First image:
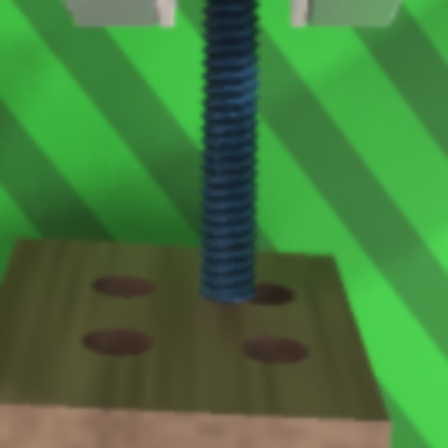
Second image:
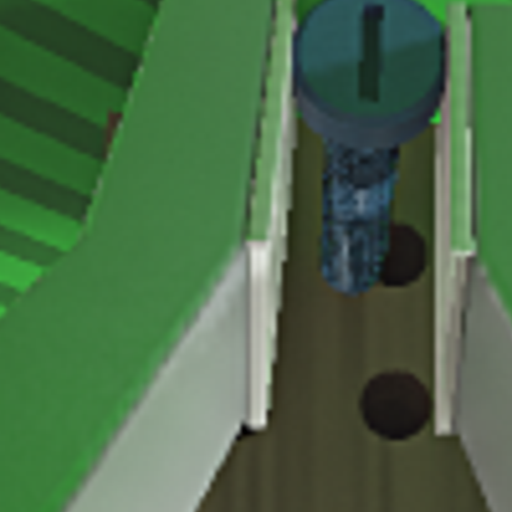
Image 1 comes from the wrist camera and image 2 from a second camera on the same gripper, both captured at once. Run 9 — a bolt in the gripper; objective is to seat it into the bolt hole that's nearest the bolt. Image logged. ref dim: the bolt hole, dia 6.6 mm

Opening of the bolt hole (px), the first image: (264, 293)
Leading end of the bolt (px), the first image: (227, 293)
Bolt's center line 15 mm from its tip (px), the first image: (229, 151)
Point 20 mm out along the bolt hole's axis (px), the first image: (280, 105)
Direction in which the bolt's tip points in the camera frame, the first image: [-0.02, 0.98, 0.21]
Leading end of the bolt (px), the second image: (352, 265)
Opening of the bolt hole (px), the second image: (393, 254)
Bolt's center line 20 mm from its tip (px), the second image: (359, 182)
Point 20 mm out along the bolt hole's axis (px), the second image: (420, 169)
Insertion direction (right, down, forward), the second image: [-0.17, 0.43, 0.89]
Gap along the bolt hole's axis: 0 mm
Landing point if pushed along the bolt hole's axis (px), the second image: (351, 266)
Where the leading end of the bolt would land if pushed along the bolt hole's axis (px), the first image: (227, 296)
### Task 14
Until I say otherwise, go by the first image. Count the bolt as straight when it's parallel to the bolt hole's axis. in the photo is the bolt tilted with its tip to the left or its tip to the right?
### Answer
right
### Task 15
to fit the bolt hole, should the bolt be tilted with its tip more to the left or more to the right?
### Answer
left
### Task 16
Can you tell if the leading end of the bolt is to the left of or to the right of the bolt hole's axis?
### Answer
Left
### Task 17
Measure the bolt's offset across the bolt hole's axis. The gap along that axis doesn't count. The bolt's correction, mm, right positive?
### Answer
4 mm
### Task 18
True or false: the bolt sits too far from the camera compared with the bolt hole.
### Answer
False
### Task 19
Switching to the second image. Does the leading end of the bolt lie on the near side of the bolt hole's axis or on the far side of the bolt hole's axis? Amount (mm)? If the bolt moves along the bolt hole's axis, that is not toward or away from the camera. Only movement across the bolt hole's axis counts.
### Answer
2 mm to the near side
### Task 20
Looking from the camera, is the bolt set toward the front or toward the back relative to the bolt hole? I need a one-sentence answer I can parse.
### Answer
It is set toward the front.
